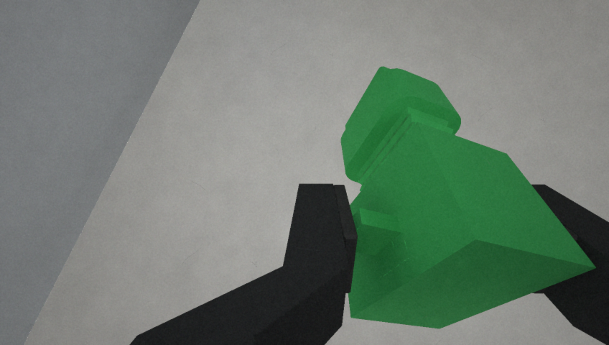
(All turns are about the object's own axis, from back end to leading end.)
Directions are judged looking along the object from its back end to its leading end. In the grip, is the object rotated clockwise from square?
yes
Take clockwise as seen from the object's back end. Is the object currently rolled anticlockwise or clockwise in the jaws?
clockwise
